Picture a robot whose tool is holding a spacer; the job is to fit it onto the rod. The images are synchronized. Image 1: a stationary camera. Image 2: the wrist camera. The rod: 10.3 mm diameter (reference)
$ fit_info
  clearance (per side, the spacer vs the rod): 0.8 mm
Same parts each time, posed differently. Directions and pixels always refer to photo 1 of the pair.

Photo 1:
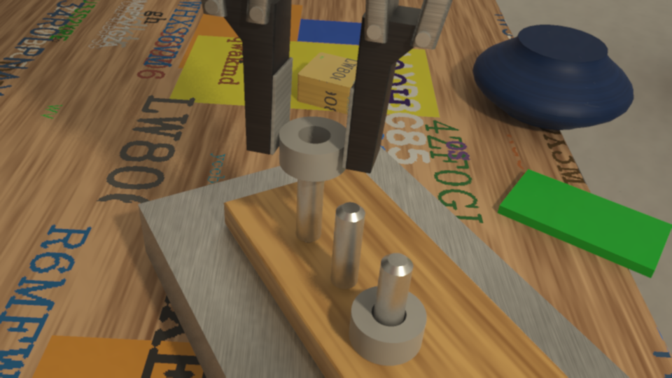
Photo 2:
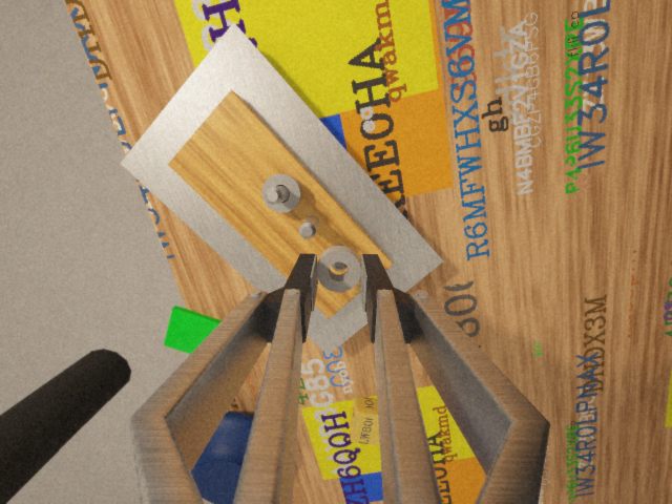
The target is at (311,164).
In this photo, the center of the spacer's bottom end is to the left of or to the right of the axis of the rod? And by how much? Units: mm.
1 mm right
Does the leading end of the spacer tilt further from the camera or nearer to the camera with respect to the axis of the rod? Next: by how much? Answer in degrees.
0 degrees
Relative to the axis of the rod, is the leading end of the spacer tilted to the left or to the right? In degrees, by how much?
0 degrees
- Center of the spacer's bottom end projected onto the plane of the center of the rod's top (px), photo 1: (313,164)
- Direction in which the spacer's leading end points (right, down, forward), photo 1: [-0.06, 0.79, 0.61]

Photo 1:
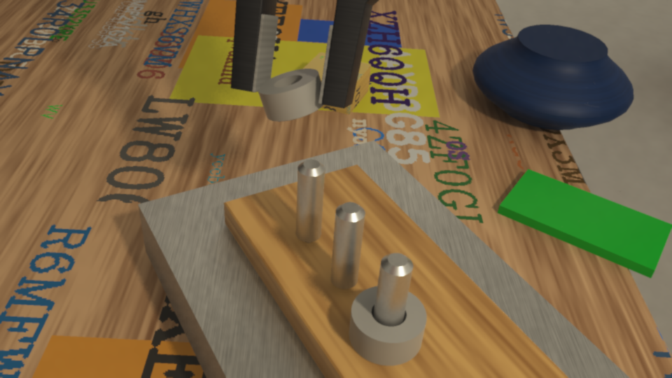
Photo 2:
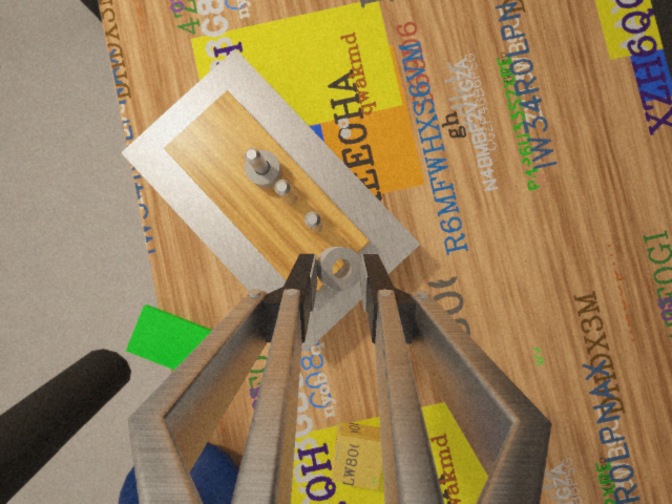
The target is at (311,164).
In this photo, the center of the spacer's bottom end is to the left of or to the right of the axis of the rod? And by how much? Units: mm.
7 mm left
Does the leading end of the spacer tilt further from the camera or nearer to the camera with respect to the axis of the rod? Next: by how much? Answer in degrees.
10 degrees nearer
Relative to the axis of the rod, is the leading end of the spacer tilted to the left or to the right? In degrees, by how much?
18 degrees right
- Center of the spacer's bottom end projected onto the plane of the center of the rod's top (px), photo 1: (296,117)
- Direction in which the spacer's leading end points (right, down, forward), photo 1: [0.26, 0.85, 0.45]
